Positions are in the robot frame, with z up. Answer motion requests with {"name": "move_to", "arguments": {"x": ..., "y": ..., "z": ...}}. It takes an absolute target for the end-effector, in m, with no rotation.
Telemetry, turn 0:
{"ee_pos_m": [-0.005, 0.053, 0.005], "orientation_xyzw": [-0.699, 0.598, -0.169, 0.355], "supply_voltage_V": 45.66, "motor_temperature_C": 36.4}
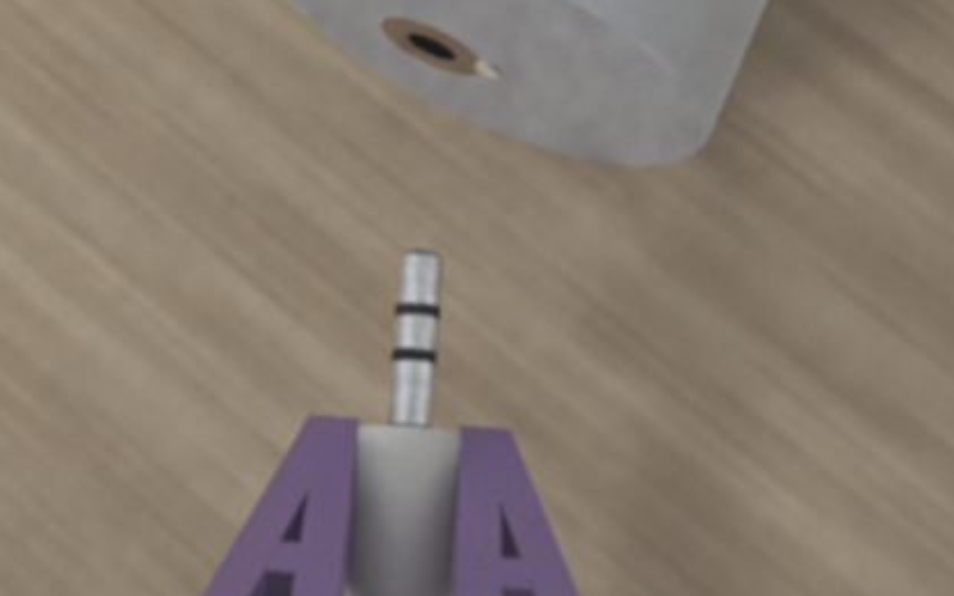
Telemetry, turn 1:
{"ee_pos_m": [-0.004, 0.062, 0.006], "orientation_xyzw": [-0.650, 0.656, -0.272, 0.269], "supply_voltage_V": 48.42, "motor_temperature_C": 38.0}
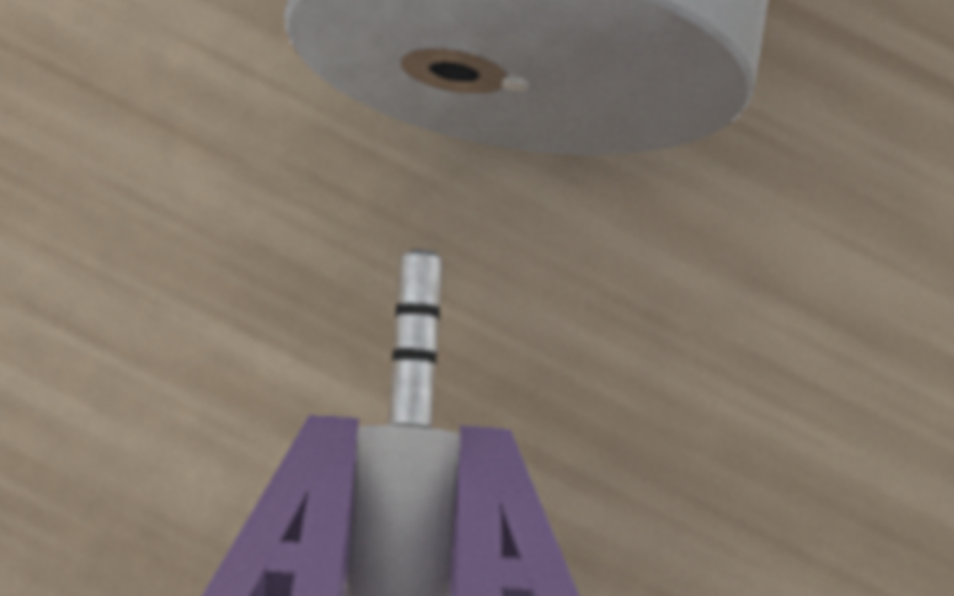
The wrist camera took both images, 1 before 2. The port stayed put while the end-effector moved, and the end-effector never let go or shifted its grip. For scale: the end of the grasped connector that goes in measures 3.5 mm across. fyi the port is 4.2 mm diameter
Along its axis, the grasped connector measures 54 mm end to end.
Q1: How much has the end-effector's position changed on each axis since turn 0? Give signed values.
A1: [0.001, 0.009, 0.001]

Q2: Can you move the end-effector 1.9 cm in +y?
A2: {"name": "move_to", "arguments": {"x": -0.004, "y": 0.081, "z": 0.006}}

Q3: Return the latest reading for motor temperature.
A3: 38.0 C
